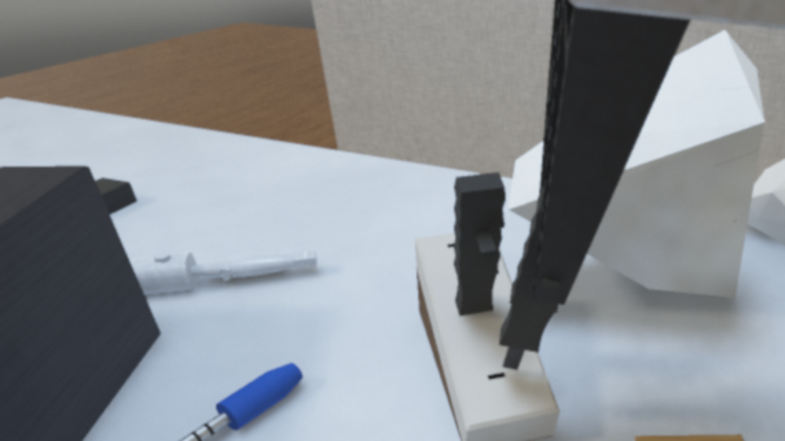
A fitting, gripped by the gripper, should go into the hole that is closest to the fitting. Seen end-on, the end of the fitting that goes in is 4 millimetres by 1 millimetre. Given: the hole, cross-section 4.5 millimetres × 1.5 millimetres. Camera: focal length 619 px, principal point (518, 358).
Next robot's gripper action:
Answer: Tilt the fitting's rear end 7° left and 3° closer to the camera, pivoting on its tip. Twist it 21° counterclockwise, as seen from its rear end. Shift the fitting 0.0031 m left and 0.0015 m closer to the camera. Then slide it straight in.

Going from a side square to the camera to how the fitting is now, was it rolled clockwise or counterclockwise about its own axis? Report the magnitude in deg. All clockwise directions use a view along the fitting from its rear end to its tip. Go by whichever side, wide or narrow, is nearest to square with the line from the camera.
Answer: 11° counterclockwise

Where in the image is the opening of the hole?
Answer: (496, 376)

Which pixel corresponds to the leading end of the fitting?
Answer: (510, 367)

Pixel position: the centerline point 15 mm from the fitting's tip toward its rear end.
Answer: (523, 330)

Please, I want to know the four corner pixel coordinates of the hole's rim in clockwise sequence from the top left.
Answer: (487, 375), (504, 371), (505, 376), (488, 380)

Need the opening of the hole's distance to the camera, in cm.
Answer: 15.7 cm

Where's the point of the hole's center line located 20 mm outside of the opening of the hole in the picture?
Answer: (501, 327)

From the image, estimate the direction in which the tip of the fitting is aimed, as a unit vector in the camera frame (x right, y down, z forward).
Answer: [-0.21, 0.59, 0.78]

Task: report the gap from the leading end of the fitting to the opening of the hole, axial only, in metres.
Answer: 0.0025

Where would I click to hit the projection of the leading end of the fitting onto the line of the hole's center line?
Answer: (497, 370)

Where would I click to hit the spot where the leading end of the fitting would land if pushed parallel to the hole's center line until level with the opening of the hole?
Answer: (509, 372)
